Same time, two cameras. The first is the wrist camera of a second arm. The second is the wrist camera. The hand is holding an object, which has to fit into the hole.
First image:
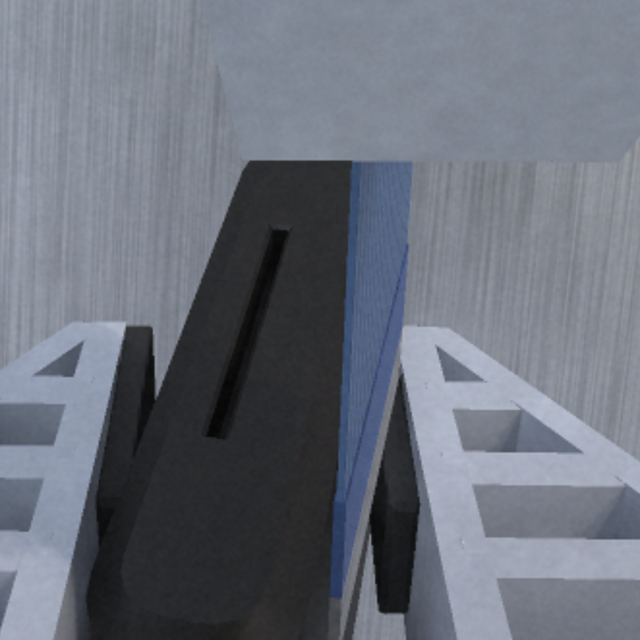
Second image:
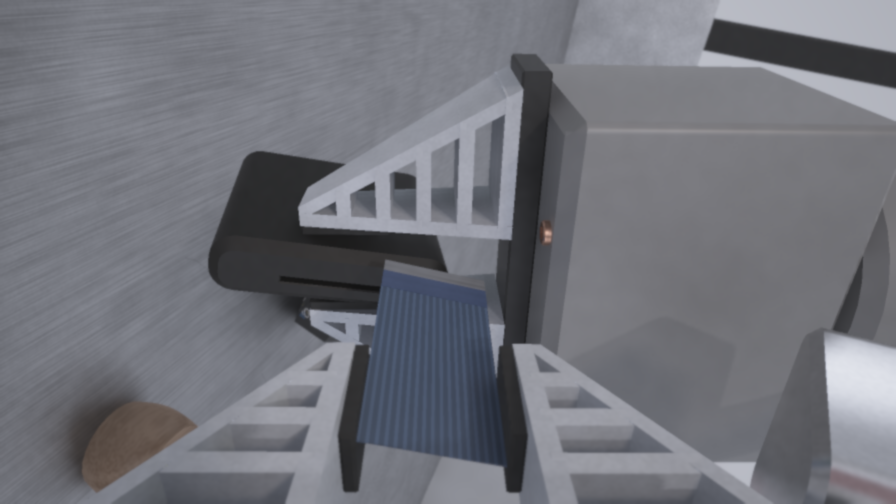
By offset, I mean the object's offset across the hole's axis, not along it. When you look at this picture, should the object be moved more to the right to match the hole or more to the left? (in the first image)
left
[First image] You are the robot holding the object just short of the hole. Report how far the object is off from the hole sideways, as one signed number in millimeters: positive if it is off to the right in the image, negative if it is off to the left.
+7.5 mm
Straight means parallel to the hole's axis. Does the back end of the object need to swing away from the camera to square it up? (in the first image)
No
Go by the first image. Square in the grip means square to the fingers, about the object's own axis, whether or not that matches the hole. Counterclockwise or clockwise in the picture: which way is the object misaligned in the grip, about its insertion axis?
clockwise
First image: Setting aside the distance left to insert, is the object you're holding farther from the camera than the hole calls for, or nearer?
Nearer
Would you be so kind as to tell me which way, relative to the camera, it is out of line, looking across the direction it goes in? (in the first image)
Toward the camera
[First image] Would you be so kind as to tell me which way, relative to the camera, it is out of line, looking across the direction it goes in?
Toward the camera
